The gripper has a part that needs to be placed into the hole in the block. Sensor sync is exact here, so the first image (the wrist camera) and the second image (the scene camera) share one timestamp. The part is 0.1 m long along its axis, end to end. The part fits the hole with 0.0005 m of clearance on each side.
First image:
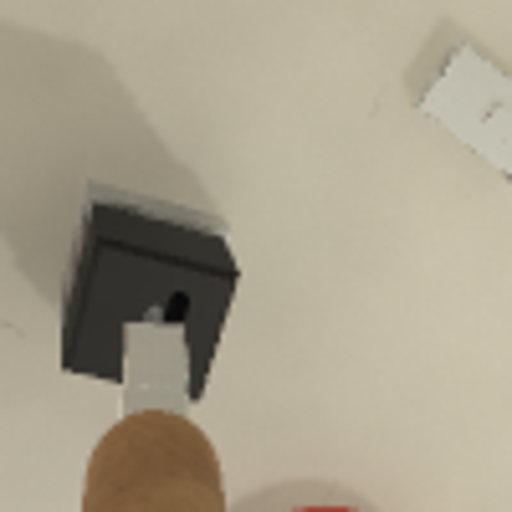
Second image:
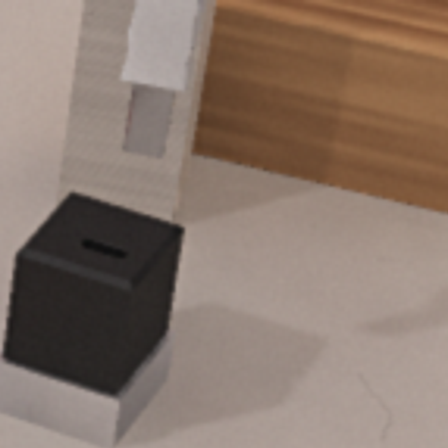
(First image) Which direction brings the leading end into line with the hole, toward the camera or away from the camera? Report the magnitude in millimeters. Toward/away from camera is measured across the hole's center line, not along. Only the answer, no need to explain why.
5 mm away
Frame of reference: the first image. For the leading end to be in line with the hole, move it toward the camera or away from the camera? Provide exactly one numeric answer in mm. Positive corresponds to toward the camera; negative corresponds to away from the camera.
-5
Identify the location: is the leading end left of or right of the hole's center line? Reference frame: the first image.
Left
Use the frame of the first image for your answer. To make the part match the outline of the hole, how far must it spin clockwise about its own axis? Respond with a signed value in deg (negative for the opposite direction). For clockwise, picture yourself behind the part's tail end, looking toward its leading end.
13
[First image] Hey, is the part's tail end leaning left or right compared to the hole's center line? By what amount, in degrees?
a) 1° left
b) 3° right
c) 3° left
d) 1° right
c
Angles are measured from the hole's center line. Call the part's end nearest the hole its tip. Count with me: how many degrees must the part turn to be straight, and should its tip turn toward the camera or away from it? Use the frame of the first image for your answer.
2 degrees, toward the camera.
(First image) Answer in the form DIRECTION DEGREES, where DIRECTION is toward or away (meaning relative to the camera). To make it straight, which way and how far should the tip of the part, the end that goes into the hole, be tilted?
toward 2
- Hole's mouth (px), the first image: [174, 318]
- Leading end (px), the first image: [153, 330]
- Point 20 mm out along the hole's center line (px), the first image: [184, 357]
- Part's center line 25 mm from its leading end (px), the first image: [153, 386]
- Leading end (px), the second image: [143, 152]
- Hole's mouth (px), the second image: [104, 248]
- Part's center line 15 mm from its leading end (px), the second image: [155, 80]
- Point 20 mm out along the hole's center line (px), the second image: [117, 157]
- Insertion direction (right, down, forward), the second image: [-0.02, 0.75, 0.67]
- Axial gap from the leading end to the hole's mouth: 19 mm
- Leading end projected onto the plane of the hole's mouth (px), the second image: [130, 238]
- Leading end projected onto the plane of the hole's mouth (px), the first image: [146, 294]
